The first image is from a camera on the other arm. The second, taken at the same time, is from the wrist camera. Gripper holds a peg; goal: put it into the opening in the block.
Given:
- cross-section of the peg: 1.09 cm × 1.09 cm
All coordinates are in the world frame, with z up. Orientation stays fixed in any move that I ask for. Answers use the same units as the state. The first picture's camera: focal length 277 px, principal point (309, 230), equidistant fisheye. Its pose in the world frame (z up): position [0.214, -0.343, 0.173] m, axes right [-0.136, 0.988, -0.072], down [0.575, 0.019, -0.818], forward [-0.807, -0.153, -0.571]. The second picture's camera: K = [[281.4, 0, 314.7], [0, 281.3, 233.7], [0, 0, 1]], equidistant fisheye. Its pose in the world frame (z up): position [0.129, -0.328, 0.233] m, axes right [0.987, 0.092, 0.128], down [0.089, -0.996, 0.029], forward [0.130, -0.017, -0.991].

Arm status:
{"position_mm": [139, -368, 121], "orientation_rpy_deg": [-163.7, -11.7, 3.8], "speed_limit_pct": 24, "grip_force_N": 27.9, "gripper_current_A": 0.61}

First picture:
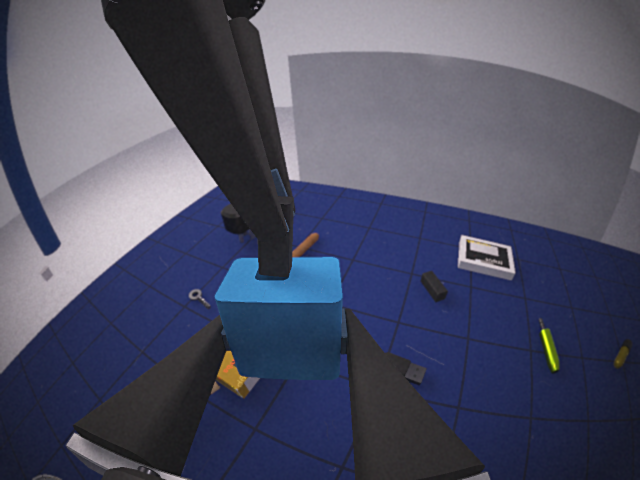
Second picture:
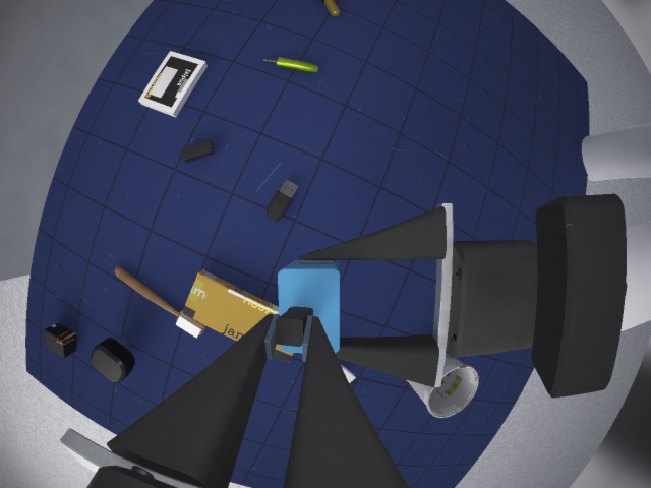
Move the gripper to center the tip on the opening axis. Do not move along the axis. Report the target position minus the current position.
[-1, -1, 0]
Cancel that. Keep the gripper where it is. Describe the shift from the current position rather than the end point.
[0, 0, 0]
